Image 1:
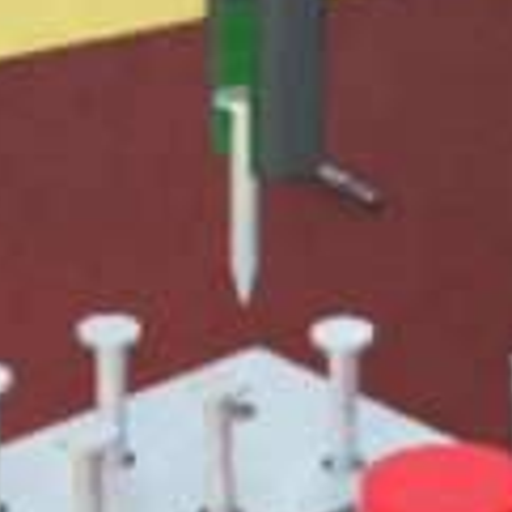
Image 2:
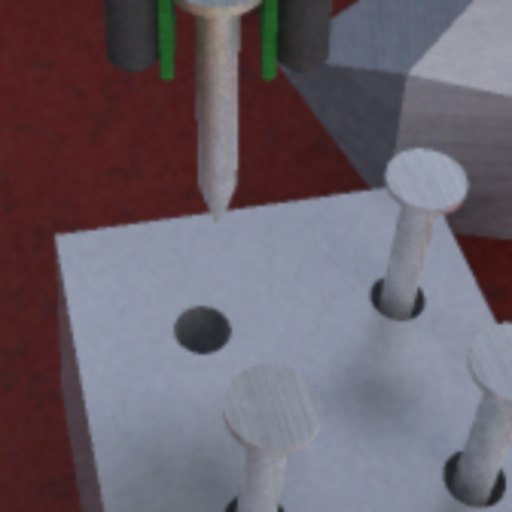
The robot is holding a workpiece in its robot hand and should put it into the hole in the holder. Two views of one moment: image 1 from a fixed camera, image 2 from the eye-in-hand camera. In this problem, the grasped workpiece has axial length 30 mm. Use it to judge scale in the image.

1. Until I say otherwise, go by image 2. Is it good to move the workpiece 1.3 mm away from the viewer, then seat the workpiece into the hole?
Not yet. That move goes the wrong way. Tilt the workpiece's top 3° to the right and 3° toward the viewer, pivoting on its leading end. Move the workpiece 1.3 mm toward the viewer. Then slide it straight in.
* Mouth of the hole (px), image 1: [236, 411]
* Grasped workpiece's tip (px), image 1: [244, 303]
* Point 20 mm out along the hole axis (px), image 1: [233, 279]
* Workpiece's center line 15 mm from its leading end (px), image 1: [244, 199]
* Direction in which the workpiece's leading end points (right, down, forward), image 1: [-0.02, 0.89, 0.46]
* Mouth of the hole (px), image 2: [202, 329]
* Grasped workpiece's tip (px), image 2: [217, 222]
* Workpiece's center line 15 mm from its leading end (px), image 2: [217, 109]
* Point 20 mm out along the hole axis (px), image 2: [212, 207]
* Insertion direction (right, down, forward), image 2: [-0.06, 0.76, 0.64]
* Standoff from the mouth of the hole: 16.4 mm
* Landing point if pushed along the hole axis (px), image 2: [208, 320]
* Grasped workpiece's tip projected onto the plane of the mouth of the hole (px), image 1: [246, 411]
